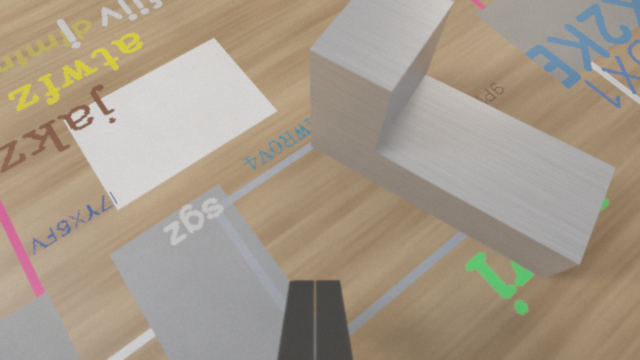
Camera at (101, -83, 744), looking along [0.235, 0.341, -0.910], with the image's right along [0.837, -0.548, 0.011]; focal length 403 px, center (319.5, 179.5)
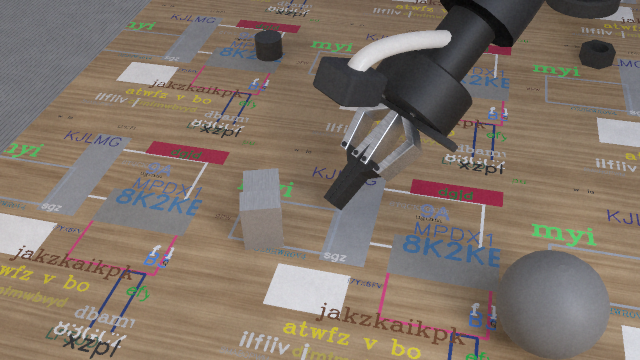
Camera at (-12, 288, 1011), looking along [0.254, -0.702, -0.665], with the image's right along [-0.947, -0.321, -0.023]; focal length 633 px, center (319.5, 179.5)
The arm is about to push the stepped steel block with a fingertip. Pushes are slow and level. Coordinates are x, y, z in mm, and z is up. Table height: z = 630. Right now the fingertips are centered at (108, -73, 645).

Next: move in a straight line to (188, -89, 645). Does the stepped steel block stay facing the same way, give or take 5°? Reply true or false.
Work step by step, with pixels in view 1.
The push goes from (314, 306) to (595, 187).
In view 1, it goes mostly right.
The center of mass is at (430, 131).
The push's line passes below the center of mass.
Pushing right, below the center of mass, turns it counterclockwise.
Answer: false

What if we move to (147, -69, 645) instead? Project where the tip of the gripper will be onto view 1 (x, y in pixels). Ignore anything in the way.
(431, 208)
